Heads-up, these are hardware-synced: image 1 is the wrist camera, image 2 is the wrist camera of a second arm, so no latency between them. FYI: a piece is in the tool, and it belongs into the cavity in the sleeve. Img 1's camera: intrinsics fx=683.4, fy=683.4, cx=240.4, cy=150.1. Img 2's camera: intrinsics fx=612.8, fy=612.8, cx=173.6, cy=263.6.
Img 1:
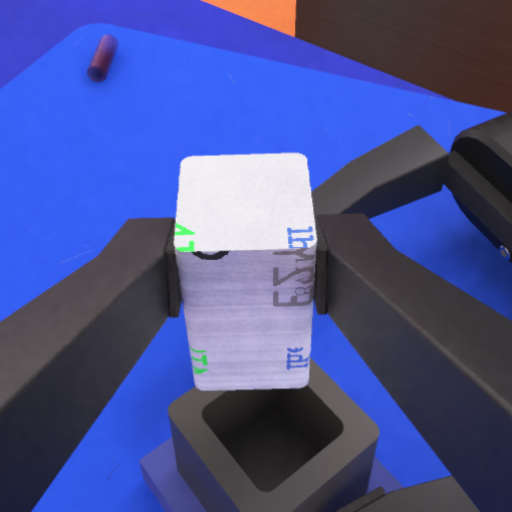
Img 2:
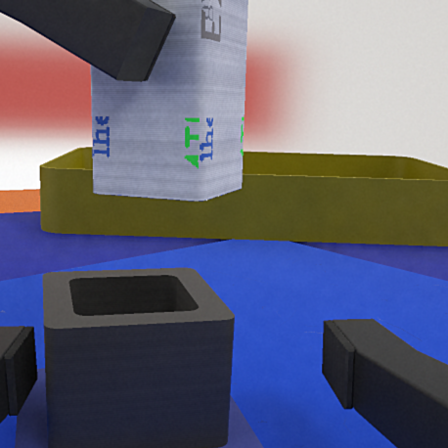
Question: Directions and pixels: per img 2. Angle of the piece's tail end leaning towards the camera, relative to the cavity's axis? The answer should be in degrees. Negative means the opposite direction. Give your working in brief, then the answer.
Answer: Tip at x=170, y=190
30 mm back along its center line: x=171, y=35
If it were straight, that would be at x=174, y=35
The difference has a component of 0.4 px farther from the camera
At about 0.49 px/mm, that's 0.4 / 0.49 = 0.8 mm
Its tail end leans asin(0.8 / 30) = 2° that way, so its tip points closer to the camera
Answer: -2
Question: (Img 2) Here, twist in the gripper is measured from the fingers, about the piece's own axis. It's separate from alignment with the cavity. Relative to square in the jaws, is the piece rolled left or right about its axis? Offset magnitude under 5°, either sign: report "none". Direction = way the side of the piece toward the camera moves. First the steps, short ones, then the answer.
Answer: Across its tip, its midline runs from x=119, y=186 to x=224, y=194
Square in the fingers, that would run from x=119, y=186 to x=224, y=194
So it's rolled about 0°
Answer: none
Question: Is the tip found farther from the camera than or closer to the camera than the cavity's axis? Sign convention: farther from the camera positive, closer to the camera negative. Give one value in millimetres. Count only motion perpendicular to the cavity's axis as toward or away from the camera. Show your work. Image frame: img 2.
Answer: Img 2: tip at x=170, y=190, cavity at x=130, y=293
Img 1: tip at x=250, y=339, cavity at x=271, y=419
Let g be the gap along the axis, d the offset away from img 2's camera, and s the offset to the right in img 2
s ≈ 8.0 mm
In img 2 it looks 21.2 mm out along the axis: 0.95 g + 0.32 d - 0.01 s = 21.2
In img 1 it looks -5.0 mm across the axis (right is positive): -0.86 d - 0.51 s = -5.0
Solving: g = 22.0 mm, d = 1.1 mm
Answer: 1.1
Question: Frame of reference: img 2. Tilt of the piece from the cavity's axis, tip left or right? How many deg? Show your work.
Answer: Tip at x=170, y=190
30 mm back along its center line: x=171, y=35
If it were straight, that would be at x=174, y=35
The difference has a component of 2.5 px left
At about 5.17 px/mm, that's 2.5 / 5.17 = 0.5 mm
Its tail end leans asin(0.5 / 30) = 1° that way, so its tip points right
Answer: Right, 1°
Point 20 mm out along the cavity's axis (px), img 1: x=272, y=371
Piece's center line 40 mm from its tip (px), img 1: x=245, y=212
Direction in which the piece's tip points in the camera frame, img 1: [0.03, 0.76, 0.65]
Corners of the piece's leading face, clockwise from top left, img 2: x=89, y=193, x=145, y=181, x=244, y=187, x=201, y=201
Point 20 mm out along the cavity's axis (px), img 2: x=131, y=200
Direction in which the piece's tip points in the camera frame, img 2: [-0.01, 0.97, 0.25]
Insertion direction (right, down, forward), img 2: [-0.03, 0.96, 0.27]
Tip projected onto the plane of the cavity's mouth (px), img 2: x=167, y=292
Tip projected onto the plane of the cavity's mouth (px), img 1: x=251, y=394
